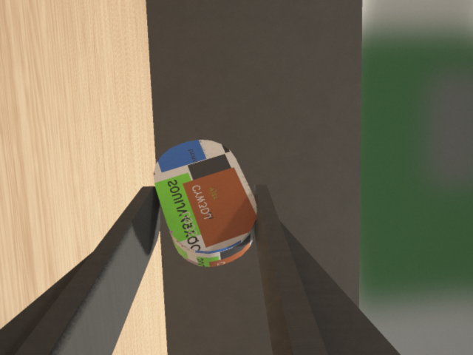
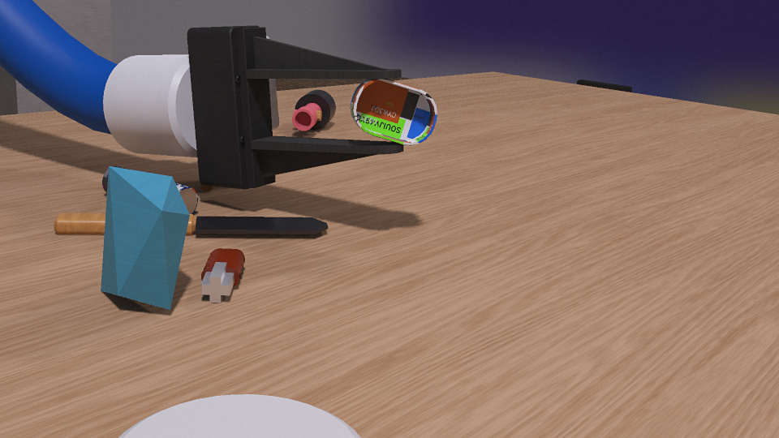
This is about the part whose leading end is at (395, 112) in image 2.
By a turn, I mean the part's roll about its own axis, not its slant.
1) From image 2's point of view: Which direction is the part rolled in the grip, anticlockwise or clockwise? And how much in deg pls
clockwise, 20 deg
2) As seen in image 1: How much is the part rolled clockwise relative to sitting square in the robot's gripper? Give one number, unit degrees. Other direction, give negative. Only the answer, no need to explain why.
-20
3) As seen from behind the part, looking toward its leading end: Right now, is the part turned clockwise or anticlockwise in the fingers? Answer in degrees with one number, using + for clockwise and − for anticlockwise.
-20
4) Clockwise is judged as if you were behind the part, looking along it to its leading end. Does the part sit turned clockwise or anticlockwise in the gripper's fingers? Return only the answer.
anticlockwise
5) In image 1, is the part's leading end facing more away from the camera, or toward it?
away
